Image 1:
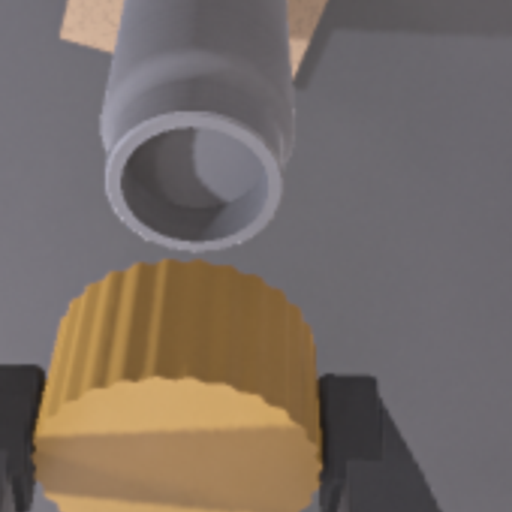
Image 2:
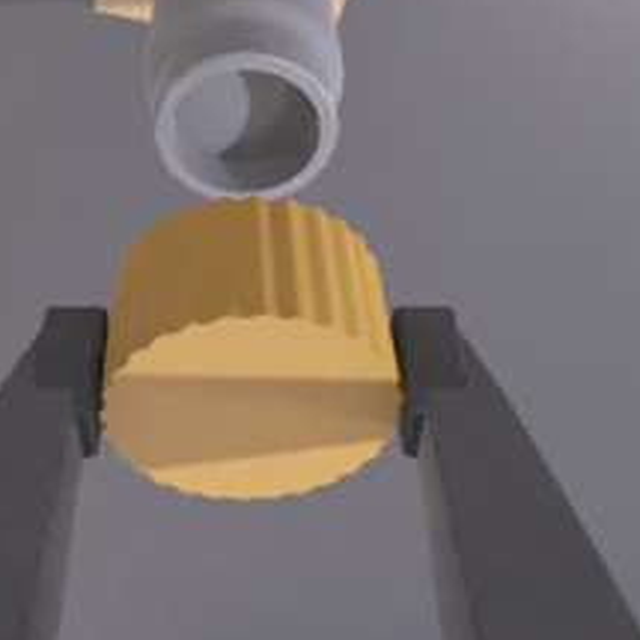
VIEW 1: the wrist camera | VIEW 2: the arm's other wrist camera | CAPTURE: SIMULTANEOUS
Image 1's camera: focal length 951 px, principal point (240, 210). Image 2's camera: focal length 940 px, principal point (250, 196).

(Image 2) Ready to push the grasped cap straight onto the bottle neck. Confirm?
Yes. It's lined up and straight, so guide it straight on.

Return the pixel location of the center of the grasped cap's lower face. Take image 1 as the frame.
(186, 353)

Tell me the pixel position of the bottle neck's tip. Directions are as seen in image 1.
(194, 187)

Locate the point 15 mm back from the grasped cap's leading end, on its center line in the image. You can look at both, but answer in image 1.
(178, 449)

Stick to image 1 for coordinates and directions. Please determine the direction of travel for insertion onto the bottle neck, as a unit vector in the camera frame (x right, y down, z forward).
[0.00, -0.65, 0.76]

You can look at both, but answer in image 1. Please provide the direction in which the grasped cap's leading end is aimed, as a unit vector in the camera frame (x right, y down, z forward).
[0.02, -0.64, 0.77]

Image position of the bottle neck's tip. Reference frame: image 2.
(245, 134)

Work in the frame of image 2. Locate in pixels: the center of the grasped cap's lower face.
(246, 296)

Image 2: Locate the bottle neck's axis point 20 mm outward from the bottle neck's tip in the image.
(247, 220)

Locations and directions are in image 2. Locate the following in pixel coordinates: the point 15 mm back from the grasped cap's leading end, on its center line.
(251, 392)

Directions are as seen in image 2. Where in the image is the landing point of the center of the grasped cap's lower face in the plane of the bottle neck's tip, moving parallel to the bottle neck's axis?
(243, 135)

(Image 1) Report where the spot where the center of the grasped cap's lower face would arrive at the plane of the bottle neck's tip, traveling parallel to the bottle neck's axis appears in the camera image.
(196, 186)
